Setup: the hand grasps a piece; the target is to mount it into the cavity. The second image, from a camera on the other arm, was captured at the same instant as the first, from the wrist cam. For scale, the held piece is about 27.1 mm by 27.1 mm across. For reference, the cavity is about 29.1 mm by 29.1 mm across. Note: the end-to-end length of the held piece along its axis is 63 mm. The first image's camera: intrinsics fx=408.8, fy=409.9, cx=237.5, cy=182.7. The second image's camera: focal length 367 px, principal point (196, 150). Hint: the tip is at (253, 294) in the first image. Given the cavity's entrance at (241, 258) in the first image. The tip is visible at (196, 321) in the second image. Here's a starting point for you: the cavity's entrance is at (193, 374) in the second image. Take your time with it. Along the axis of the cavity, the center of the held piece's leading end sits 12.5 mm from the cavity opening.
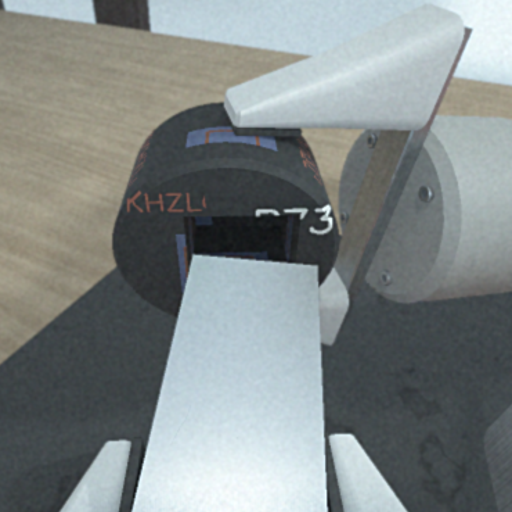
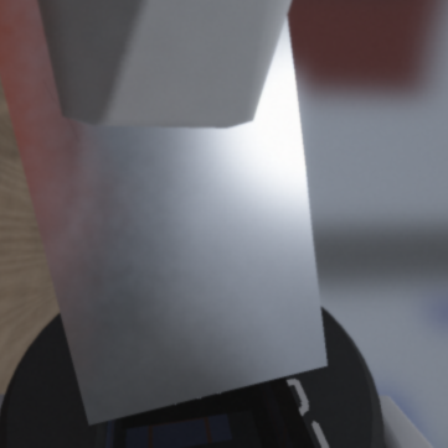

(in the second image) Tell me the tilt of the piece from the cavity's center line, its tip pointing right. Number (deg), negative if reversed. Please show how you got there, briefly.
Tip at (196, 321)
20 mm back along its center line: (173, 192)
If it were straight, that would be at (193, 197)
The difference has a component of 20.8 px left
At about 7.45 px/mm, that's 20.8 / 7.45 = 2.8 mm
Its rear end leans asin(2.8 / 20) = 8° that way, so its tip points right
So: 8

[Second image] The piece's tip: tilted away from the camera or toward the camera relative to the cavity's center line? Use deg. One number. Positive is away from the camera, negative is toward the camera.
-7

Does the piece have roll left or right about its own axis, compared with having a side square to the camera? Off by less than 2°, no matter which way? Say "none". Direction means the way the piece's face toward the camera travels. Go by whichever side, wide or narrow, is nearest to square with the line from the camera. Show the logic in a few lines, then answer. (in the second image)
Across its tip, its midline runs from (104, 343) to (284, 301)
Square to the camera, that would run from (104, 342) to (285, 302)
So it's rolled about 1° right
So: none

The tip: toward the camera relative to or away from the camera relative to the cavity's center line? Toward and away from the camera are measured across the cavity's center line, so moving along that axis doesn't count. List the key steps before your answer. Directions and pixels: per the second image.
The second image: tip at (196, 321), cavity at (193, 374)
The first image: tip at (253, 294), cavity at (241, 258)
Let g be the gap along the axis, d the offset away from the second image's camera, and s the offset to the right in the second image
s ≈ 0.8 mm
In the second image it looks 6.6 mm out along the axis: 0.66 g + 0.75 d - 0.01 s = 6.6
In the first image it looks 2.3 mm across the axis (right is positive): -0.99 d + 0.16 s = 2.3
Solving: g = 12.5 mm, d = -2.2 mm
So: toward
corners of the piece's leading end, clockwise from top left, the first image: (193, 253), (317, 265), (303, 328), (200, 317)
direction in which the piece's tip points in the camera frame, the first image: [0.11, -0.67, 0.74]
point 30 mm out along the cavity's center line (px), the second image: (188, 207)
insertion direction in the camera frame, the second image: [0.02, 0.96, 0.29]
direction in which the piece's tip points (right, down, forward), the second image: [0.16, 0.97, 0.17]
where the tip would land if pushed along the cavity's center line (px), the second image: (198, 386)
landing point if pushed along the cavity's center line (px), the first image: (250, 256)

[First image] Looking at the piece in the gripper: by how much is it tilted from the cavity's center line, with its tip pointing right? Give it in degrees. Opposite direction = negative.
8

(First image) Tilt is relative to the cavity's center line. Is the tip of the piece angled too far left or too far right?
Too far right
